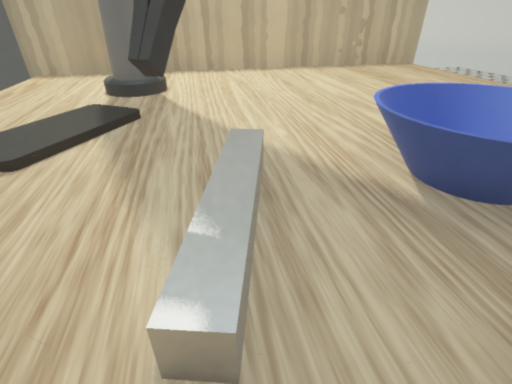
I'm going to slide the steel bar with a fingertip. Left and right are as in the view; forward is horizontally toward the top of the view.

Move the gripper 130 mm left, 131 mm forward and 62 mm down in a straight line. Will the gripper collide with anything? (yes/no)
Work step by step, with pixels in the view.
Path of the gripper's tip: (146, 68) to (62, 119)
Height above the table: 81 mm to 18 mm
Nothing is in the way.
Answer: no
